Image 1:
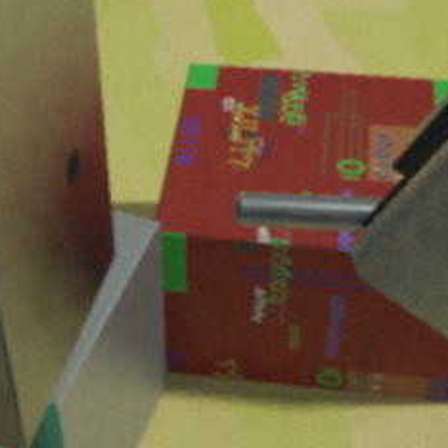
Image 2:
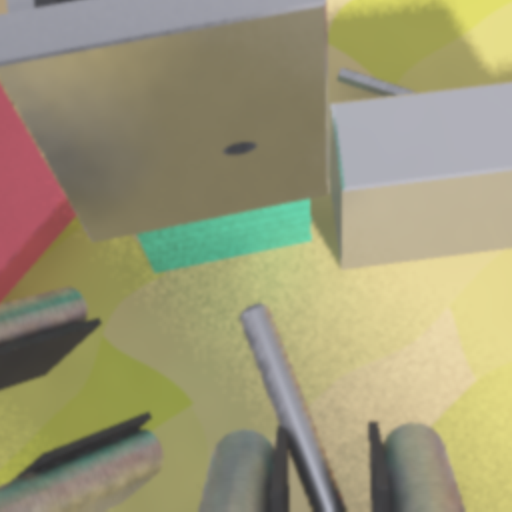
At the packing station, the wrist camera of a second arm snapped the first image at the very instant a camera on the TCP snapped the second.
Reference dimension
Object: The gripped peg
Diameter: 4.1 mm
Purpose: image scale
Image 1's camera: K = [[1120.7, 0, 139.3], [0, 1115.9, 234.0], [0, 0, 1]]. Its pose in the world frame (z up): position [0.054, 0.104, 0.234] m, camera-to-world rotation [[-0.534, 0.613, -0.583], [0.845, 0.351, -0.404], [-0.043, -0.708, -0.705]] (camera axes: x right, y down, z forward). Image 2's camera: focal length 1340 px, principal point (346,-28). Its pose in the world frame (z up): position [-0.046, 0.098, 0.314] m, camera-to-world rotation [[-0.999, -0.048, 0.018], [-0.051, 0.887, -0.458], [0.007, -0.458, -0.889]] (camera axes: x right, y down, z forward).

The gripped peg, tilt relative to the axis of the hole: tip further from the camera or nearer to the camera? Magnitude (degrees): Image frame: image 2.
0°
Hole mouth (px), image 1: (73,167)
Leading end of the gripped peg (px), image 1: (235,208)
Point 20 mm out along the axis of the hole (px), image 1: (227,194)
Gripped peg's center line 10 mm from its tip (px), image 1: (319,212)
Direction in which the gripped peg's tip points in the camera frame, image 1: [-0.99, -0.05, 0.12]
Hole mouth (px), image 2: (239,148)
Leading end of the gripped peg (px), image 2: (252,308)
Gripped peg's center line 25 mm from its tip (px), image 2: (325,500)
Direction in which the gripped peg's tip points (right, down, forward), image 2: [-0.38, -0.82, 0.43]
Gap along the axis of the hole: 22 mm
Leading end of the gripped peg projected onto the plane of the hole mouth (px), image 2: (224,151)
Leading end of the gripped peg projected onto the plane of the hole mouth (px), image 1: (67,178)
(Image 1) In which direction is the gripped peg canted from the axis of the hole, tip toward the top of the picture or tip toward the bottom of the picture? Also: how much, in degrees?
Down, 7°
